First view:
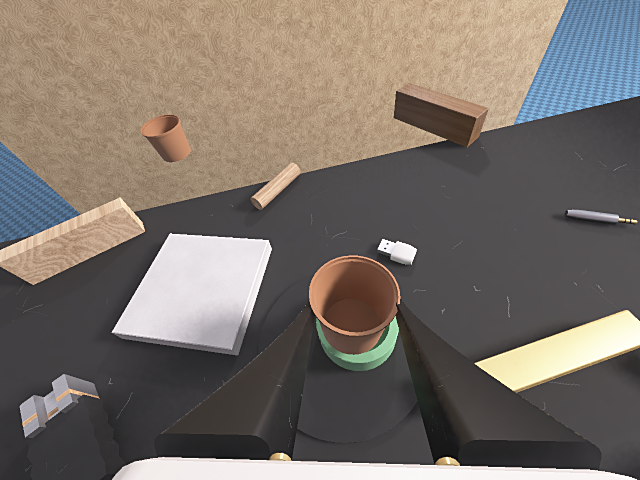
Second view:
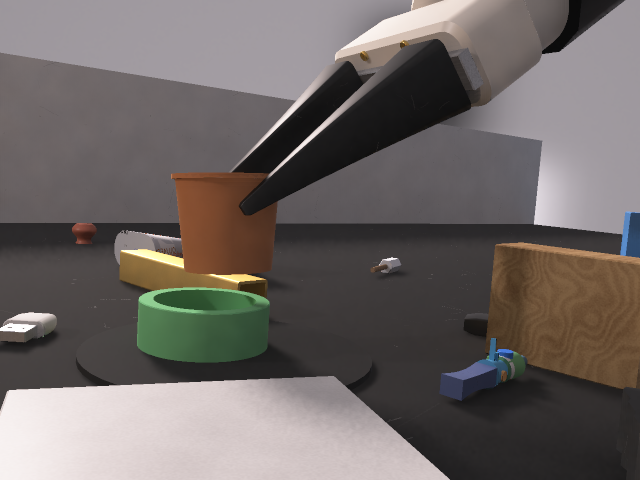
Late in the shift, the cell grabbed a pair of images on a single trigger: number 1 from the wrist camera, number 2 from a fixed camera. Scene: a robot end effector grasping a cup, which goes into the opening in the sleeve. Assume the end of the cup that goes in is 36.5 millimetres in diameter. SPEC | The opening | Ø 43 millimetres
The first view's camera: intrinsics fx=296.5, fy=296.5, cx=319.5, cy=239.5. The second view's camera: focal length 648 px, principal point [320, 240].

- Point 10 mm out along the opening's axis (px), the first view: [356, 314]
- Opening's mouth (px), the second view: [205, 299]
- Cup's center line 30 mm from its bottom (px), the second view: [228, 198]

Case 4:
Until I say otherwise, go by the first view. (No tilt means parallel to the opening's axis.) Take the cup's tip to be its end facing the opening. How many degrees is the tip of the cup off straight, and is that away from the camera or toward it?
2°, toward the camera
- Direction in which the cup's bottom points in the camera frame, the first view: [0.05, 0.64, 0.77]
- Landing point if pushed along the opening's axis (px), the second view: [226, 300]
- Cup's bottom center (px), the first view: [351, 324]

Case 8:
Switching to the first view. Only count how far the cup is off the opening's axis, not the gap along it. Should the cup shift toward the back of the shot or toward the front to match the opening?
Toward the back
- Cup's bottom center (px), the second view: [228, 269]
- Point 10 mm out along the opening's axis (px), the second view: [206, 276]
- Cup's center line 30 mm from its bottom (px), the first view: [353, 301]
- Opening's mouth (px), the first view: [356, 320]

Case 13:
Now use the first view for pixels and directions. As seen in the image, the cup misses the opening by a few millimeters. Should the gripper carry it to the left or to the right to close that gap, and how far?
To the right, 3.5 mm
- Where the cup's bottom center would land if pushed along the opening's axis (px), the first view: [352, 332]

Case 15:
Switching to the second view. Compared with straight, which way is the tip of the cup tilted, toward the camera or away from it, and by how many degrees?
Toward the camera, 2°

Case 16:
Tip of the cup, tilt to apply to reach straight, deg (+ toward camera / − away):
-2°
